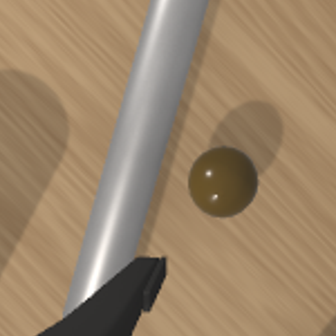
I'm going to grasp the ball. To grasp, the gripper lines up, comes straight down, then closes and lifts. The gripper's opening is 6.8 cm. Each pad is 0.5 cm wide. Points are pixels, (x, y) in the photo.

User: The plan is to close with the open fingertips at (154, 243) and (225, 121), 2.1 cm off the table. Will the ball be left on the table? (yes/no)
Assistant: yes
